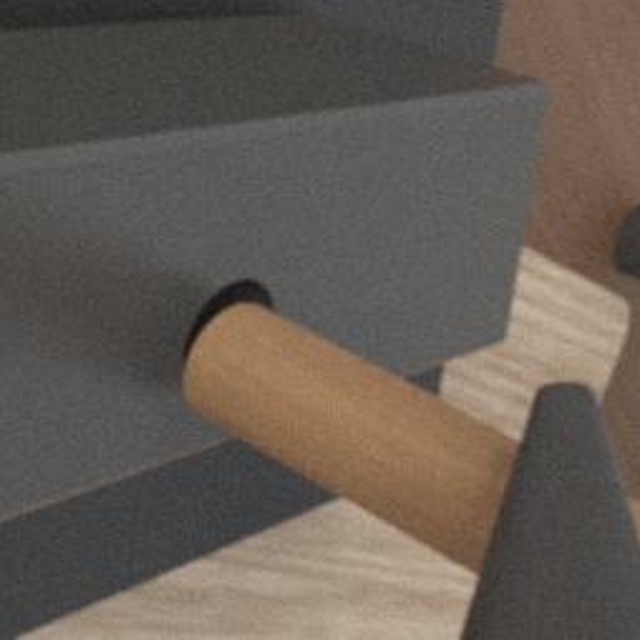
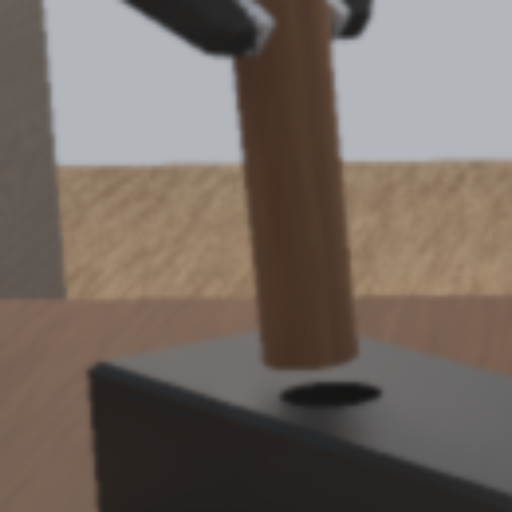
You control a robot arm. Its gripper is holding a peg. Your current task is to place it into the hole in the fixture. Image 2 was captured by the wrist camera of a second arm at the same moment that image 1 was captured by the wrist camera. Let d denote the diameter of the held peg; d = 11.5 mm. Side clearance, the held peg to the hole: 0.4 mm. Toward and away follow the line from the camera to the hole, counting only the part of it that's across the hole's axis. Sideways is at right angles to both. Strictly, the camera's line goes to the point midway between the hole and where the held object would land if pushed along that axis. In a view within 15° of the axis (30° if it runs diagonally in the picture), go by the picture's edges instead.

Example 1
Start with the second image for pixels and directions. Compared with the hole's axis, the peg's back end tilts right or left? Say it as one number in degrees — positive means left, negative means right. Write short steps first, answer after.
Tip at (310, 358)
30 mm back along its center line: (286, 103)
If it were straight, that would be at (299, 102)
The difference has a component of 13.3 px left
At about 8.73 px/mm, that's 13.3 / 8.73 = 1.5 mm
Its back end leans asin(1.5 / 30) = 3° that way, so its tip points right
Answer: 3
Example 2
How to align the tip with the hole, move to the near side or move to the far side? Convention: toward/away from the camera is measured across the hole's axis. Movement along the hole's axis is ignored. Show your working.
The second image: tip at (310, 358), hole at (330, 394)
The first image: tip at (230, 359), hole at (230, 338)
Let g be the gap along the axis, d the offset away from the second image's camera, and s the offset to the right in the second image
s ≈ -2.2 mm
In the second image it looks 4.3 mm out along the axis: 0.97 g + 0.25 d = 4.3
In the first image it looks 0.8 mm out along the axis: 0.78 g - 0.62 d + 0.08 s = 0.8
Solving: g = 3.7 mm, d = 3.0 mm
Answer: Near side
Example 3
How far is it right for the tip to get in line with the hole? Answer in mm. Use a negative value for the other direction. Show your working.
Tip at (310, 358), hole at (330, 394)
Gap along the axis ≈ 3.7 mm
Pushed straight in, it lands at (312, 388)
Its miss has a component of 18.4 px left
Scale that way ≈ 8.42 px/mm
Offset = 18.4 / 8.42 = 2.2 mm
Answer: 2.2
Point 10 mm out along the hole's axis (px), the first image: (305, 372)
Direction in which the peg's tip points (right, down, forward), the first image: [-0.80, -0.28, 0.53]
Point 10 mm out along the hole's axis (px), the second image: (327, 311)
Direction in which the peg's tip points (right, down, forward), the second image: [0.08, 0.93, 0.35]
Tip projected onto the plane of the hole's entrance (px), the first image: (202, 346)
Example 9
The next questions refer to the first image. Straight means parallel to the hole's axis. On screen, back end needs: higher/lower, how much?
Higher, 3°
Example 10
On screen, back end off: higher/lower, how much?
Lower, 3°
